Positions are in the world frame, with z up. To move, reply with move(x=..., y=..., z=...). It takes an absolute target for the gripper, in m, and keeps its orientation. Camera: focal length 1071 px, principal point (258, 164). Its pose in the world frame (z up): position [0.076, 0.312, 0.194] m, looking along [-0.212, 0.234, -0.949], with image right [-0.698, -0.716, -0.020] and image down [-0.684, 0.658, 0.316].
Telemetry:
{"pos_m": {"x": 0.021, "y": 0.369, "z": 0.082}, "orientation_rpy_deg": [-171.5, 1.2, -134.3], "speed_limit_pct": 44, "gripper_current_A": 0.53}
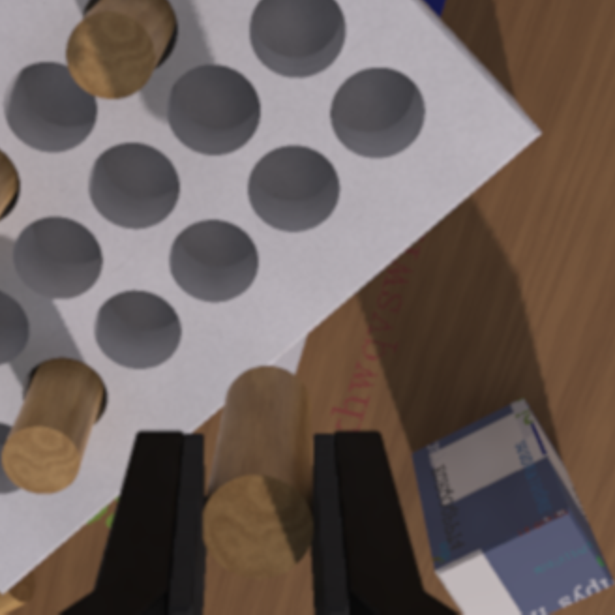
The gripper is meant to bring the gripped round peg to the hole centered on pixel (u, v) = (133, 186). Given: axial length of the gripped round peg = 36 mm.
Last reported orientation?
[-171.5, 1.2, -134.3]

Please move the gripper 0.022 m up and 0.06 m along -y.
move(x=0.021, y=0.309, z=0.104)

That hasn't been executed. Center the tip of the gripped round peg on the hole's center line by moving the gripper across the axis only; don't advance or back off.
move(x=0.054, y=0.369, z=0.082)
